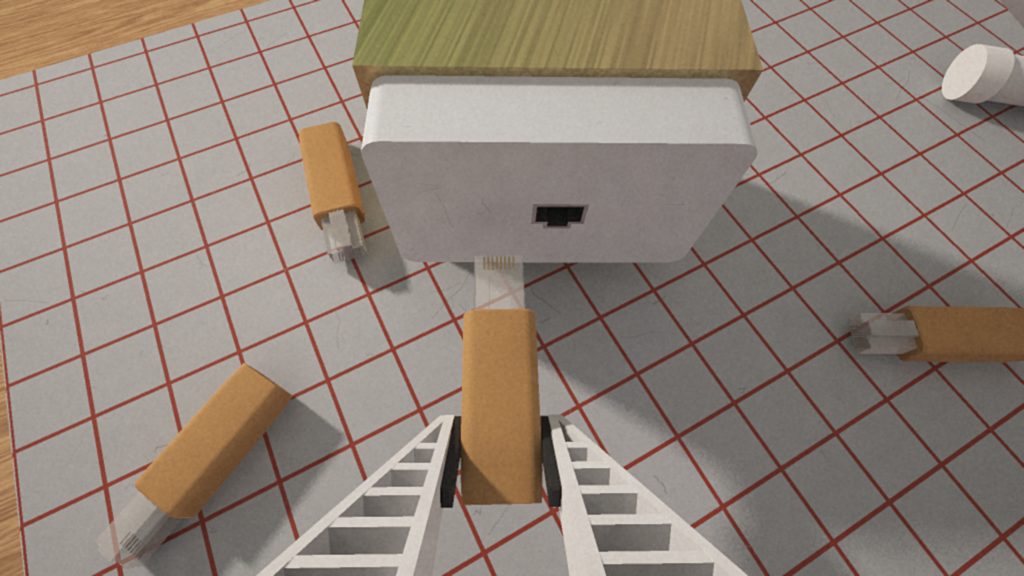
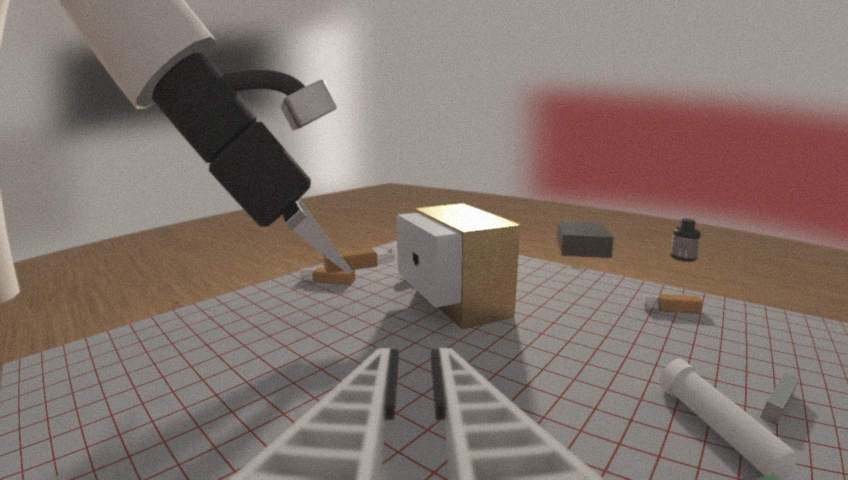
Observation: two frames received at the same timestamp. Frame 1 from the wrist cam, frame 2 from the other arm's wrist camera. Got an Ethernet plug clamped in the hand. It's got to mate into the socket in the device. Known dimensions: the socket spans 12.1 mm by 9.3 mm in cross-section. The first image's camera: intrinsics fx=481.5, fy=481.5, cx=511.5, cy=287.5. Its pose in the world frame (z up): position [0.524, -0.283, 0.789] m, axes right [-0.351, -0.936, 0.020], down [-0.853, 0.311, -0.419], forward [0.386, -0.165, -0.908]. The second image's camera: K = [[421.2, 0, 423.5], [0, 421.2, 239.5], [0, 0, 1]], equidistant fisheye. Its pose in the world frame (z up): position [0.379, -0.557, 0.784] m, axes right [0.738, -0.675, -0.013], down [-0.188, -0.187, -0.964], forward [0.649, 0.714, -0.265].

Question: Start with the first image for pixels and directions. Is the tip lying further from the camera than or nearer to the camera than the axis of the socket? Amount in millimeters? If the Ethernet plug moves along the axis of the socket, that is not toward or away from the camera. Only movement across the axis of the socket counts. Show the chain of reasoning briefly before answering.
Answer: The first image: tip at x=498, y=261, socket at x=559, y=214
The second image: tip at x=392, y=255, socket at x=415, y=258
Let g be the gap along the axis, d the offset away from the first image's camera, and s the offset to the right in the first image
s ≈ -15.6 mm
In the first image it looks 10.4 mm out along the axis: 0.84 g + 0.55 d + 0.04 s = 10.4
In the second image it looks -5.2 mm across the axis (down is positive): 0.97 d + 0.26 s = -5.2
Solving: g = 13.9 mm, d = -1.2 mm
So: nearer, 1.2 mm
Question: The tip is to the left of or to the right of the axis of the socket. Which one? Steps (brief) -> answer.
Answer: Tip at x=498, y=261, socket at x=559, y=214
Gap along the axis ≈ 13.9 mm
Pushed straight in, it lands at x=499, y=213
Its miss has a component of 60.2 px to the left
Scale that way ≈ 3.85 px/mm
Offset = 60.2 / 3.85 = 15.6 mm
So: left
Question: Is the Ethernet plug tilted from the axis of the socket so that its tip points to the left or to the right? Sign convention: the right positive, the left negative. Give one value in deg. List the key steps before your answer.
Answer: Tip at x=498, y=261
50 mm back along its center line: x=501, y=478
If it were straight, that would be at x=498, y=478
The difference has a component of 3.4 px to the right
At about 4.9 px/mm, that's 3.4 / 4.9 = 0.7 mm
Its rear end leans asin(0.7 / 50) = 1° that way, so its tip points to the left
So: -1
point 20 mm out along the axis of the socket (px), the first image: x=563, y=283
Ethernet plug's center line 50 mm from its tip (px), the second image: x=331, y=263
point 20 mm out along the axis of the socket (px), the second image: x=391, y=261
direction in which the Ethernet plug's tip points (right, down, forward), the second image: [0.92, -0.11, 0.38]
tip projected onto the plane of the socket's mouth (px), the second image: x=408, y=252
